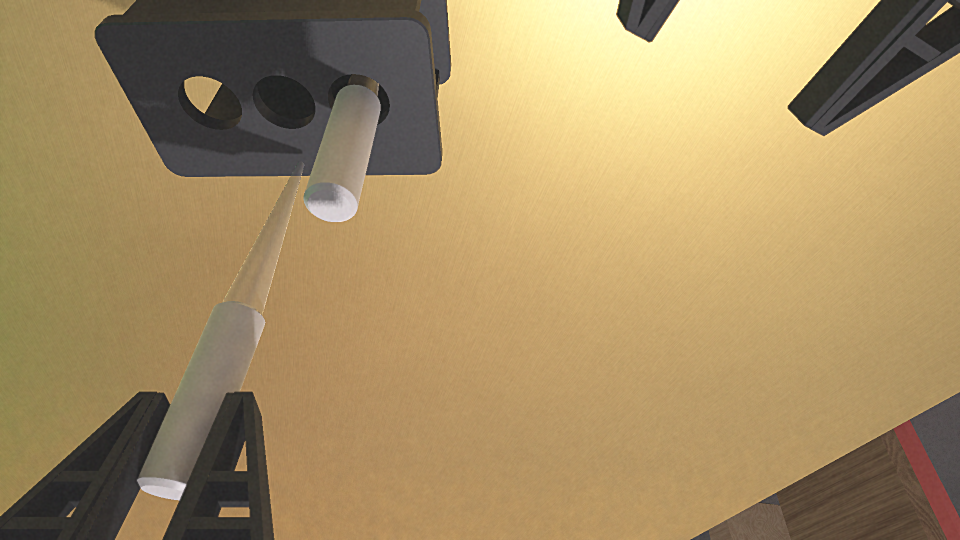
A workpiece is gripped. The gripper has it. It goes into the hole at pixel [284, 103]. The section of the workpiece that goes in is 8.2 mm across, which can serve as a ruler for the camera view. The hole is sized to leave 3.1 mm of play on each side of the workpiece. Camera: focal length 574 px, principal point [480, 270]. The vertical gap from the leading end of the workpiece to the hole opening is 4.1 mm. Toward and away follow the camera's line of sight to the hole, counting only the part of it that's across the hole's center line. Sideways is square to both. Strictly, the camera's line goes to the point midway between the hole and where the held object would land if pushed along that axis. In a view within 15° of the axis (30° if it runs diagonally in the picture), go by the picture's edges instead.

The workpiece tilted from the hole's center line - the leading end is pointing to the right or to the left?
Right
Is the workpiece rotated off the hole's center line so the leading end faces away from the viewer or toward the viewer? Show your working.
If it were straight, the workpiece would be seen about 42° from end-on
It's seen about 48° from end-on
Its rear end leans 48 - 42 = 6° away from the viewer, so its leading end points toward the viewer
=> Toward
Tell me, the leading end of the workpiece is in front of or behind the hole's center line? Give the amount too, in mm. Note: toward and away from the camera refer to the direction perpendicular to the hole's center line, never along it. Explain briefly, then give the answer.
Leading end at [301, 163], hole at [284, 103]
Gap along the axis ≈ 4.1 mm
Pushed straight in, it lands at [304, 153]
Its miss has a component of 38.2 px away from the viewer
Scale that way ≈ 3.18 px/mm
Offset = 38.2 / 3.18 = 12.0 mm
=> 12.0 mm behind
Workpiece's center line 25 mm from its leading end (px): [270, 240]
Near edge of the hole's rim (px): [292, 79]
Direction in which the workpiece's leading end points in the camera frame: [0.09, -0.80, 0.60]
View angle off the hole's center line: 37 degrees
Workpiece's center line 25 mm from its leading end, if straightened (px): [275, 235]
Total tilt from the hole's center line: 6 degrees
